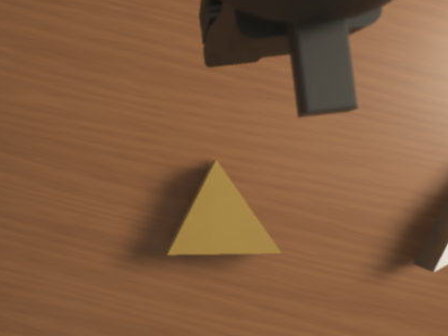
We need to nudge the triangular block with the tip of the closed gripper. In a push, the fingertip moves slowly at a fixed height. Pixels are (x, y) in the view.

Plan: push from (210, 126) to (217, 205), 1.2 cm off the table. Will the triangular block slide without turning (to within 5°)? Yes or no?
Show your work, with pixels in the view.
In the view, it goes mostly down.
The center of mass is at (219, 220).
The push's line passes through the center of mass.
Pushing down, through the center of mass, slides it with almost no turn.
Answer: Yes
